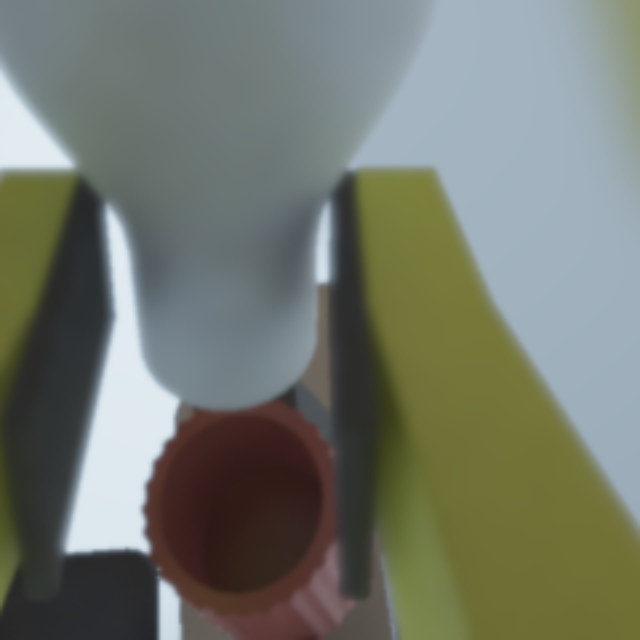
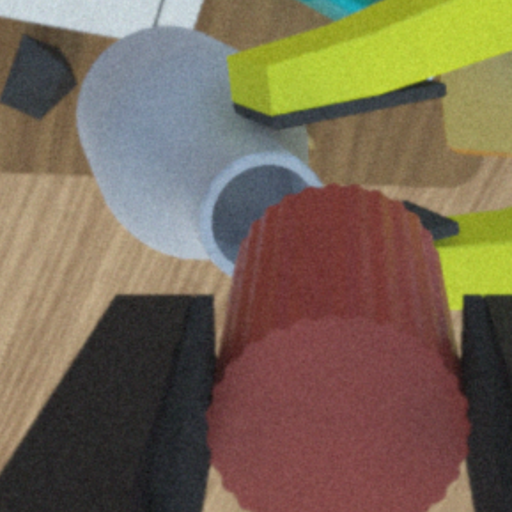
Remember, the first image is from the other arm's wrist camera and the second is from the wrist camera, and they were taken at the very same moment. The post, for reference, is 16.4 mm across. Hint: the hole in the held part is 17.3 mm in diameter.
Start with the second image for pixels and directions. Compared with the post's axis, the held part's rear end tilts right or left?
left
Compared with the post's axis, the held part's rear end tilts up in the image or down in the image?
down
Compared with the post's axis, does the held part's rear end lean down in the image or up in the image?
down
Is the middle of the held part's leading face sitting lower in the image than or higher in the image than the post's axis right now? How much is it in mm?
lower, 0.4 mm
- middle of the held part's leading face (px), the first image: [240, 499]
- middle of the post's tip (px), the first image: [228, 334]
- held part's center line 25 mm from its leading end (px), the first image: [279, 550]
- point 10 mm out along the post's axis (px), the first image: [231, 402]
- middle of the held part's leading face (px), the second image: [338, 278]
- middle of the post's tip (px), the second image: [265, 218]
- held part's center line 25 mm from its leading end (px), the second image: [338, 431]
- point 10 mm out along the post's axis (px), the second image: [286, 241]
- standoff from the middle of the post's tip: 23.4 mm
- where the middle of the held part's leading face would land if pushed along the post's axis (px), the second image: [281, 220]
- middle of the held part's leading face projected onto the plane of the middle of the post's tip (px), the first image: [233, 351]
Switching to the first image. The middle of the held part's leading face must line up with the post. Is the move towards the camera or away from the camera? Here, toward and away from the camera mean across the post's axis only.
away
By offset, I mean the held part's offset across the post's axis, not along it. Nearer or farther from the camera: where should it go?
farther
